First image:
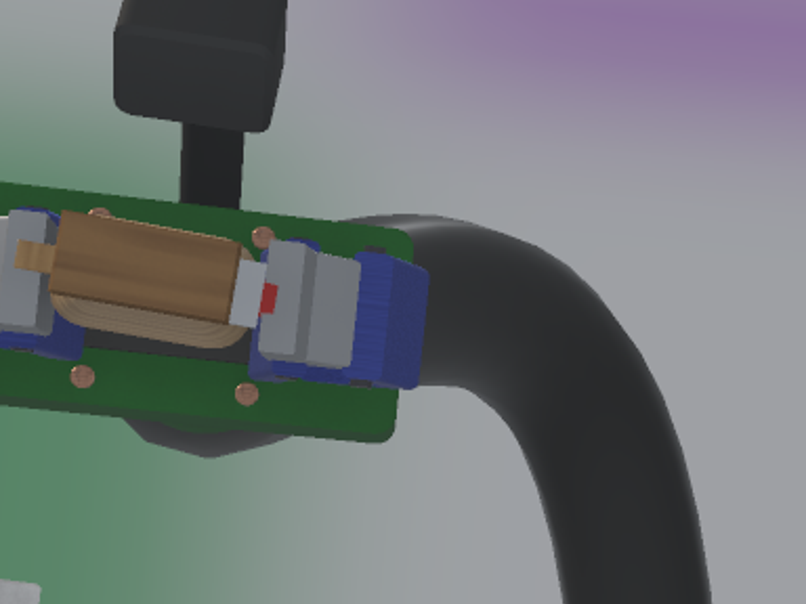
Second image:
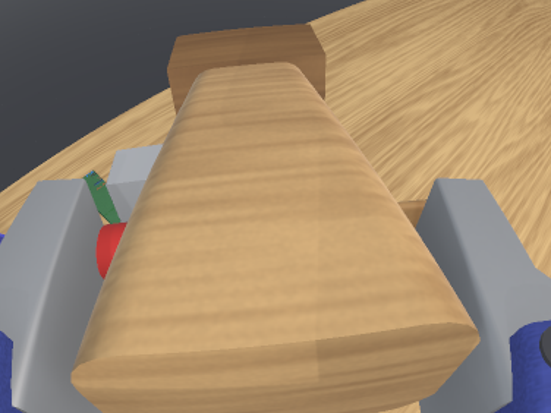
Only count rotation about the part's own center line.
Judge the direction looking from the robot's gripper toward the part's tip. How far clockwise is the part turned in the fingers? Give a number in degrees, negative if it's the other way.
-4

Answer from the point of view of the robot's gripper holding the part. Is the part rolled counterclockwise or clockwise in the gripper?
counterclockwise

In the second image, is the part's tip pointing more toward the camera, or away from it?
away

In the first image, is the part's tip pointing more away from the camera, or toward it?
toward
